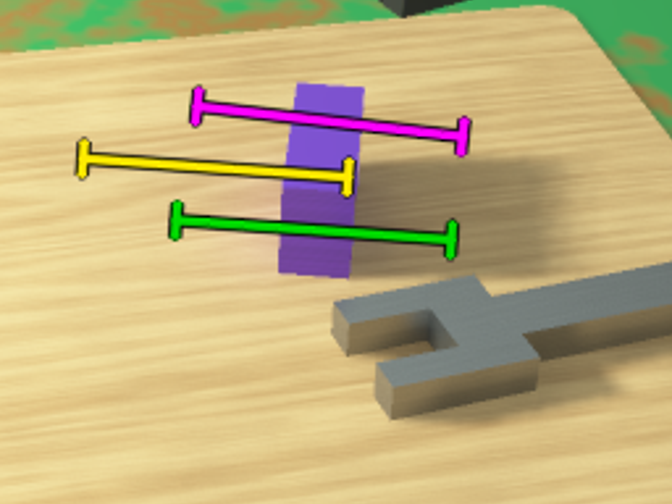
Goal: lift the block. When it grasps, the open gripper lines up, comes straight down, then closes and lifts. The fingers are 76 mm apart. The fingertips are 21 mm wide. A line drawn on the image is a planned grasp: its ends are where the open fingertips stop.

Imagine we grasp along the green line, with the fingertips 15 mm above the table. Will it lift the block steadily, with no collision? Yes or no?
Yes
